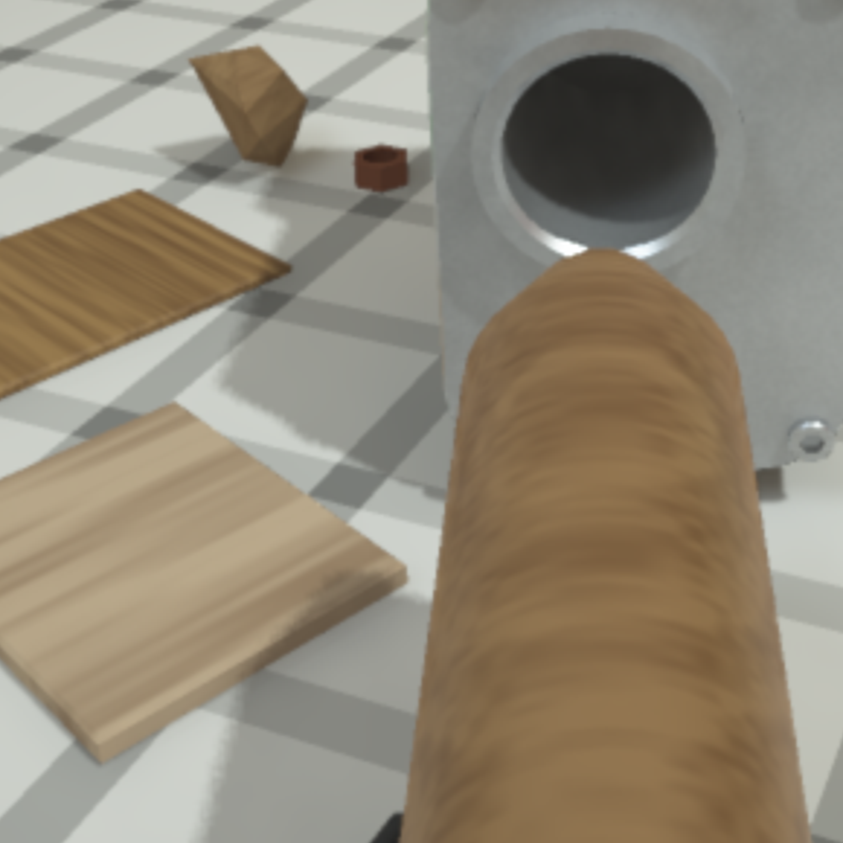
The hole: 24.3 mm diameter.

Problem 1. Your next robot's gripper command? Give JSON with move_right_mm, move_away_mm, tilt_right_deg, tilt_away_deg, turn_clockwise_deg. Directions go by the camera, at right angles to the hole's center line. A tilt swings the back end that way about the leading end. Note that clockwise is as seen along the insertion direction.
{"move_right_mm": 0.7, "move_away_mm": -0.7, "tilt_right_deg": -1, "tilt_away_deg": -1, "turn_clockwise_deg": 0}

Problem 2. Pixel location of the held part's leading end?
(600, 310)

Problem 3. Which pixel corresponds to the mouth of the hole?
(608, 158)

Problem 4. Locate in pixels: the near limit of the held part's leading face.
(601, 248)

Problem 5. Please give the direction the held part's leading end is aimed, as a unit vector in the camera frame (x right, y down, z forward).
[-0.01, -0.43, 0.90]

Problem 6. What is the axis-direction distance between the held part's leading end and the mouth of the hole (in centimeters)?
3.32

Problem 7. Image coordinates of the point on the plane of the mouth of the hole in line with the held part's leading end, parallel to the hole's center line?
(602, 164)
